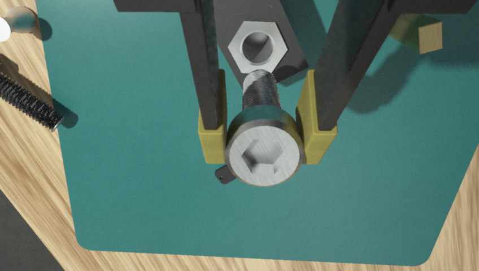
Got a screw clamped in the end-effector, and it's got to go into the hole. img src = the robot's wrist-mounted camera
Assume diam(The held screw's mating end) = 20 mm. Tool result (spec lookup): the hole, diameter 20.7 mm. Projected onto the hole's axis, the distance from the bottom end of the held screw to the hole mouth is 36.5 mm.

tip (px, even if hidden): [259, 84]
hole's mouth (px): [257, 48]
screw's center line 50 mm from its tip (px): [262, 121]
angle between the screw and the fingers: 51°
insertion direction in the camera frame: [-0.01, -0.46, 0.89]
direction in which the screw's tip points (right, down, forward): [0.03, -0.47, 0.88]
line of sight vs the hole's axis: 14°
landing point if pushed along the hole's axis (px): [256, 66]
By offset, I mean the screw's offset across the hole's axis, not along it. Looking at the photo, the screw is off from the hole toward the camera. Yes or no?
No
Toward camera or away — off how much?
12.0 mm away from the camera.
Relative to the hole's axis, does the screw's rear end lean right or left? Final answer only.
left
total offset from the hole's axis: 12.3 mm
